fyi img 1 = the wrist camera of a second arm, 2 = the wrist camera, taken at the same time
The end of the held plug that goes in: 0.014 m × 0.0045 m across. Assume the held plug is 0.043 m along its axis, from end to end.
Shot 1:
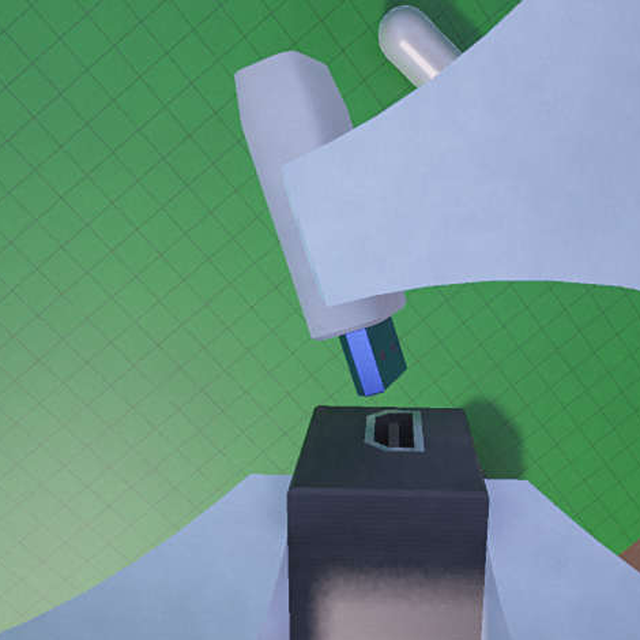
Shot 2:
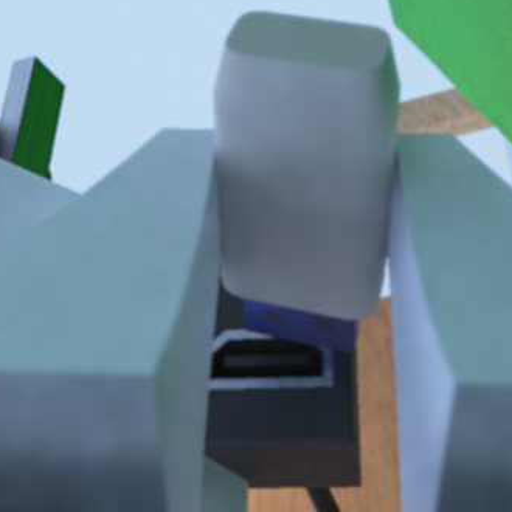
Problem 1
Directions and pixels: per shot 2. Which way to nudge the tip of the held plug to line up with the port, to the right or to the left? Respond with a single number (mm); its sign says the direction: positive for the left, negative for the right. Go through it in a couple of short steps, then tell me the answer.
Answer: Tip at (303, 329), port at (266, 358)
Gap along the axis ≈ 4.8 mm
Pushed straight in, it lands at (306, 343)
Its miss has a component of 42.7 px to the right
Scale that way ≈ 7.73 px/mm
Offset = 42.7 / 7.73 = 5.5 mm
Answer: +5.5
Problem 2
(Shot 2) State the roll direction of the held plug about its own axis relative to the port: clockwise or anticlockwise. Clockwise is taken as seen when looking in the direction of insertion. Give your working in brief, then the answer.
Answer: Across its tip, its midline runs from (250, 318) to (357, 341)
Matched to the port, that would run from (247, 328) to (358, 330)
So it's rolled about 13° clockwise
Answer: Clockwise
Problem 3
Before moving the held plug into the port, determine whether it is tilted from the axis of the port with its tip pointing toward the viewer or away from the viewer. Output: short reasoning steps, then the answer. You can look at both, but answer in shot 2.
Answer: Tip at (303, 329)
30 mm back along its center line: (306, 143)
If it were straight, that would be at (275, 215)
The difference has a component of 68.5 px away from the viewer
At about 8.29 px/mm, that's 68.5 / 8.29 = 8.3 mm
Its rear end leans asin(8.3 / 30) = 16° that way, so its tip points toward the viewer
Answer: Toward
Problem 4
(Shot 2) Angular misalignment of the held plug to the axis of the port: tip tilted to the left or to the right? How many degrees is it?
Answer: Left, 11°
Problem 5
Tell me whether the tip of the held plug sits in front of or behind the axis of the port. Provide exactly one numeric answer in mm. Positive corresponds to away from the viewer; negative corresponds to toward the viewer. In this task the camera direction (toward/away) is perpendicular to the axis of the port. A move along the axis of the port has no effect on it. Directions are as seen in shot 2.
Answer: +0.2
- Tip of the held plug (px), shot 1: (382, 384)
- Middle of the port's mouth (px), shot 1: (393, 429)
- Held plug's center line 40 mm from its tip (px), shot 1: (290, 96)
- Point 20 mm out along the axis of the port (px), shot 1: (397, 281)
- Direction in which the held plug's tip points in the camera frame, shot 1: [0.30, 0.94, 0.18]
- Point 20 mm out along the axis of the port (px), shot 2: (244, 294)
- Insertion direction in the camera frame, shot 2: [0.11, 0.62, 0.78]
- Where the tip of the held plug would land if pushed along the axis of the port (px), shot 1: (381, 417)
